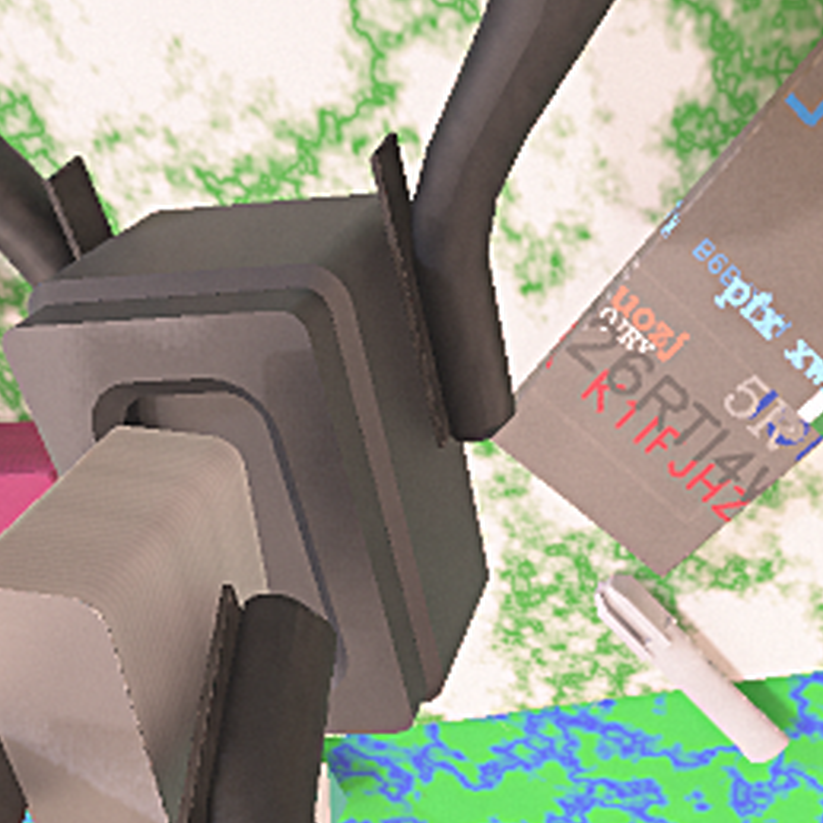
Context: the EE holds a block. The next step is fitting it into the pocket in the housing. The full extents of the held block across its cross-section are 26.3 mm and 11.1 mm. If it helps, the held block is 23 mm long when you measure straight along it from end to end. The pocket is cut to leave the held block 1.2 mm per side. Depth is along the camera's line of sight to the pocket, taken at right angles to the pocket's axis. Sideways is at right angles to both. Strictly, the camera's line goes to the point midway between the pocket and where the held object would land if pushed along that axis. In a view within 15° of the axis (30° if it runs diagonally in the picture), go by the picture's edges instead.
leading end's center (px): (204, 579)
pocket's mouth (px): (228, 553)
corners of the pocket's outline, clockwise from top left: (102, 407), (247, 399), (336, 678), (212, 679)
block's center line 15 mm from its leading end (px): (123, 686)
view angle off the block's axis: 42°
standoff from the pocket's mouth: 12.2 mm
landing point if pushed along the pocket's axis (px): (257, 512)

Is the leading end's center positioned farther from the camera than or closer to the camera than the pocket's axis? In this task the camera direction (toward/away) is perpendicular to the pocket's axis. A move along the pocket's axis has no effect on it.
closer

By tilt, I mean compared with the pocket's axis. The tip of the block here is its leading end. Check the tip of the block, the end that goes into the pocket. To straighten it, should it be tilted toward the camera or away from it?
Away from it

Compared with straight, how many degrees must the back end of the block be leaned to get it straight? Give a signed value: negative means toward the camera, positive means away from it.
-2°

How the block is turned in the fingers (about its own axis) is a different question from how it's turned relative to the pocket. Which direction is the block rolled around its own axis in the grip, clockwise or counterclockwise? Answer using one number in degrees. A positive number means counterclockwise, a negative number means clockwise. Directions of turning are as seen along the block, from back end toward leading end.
0

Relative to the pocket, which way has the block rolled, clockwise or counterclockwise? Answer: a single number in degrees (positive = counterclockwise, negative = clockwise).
-9

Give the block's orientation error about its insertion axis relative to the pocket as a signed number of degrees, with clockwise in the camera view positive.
9°
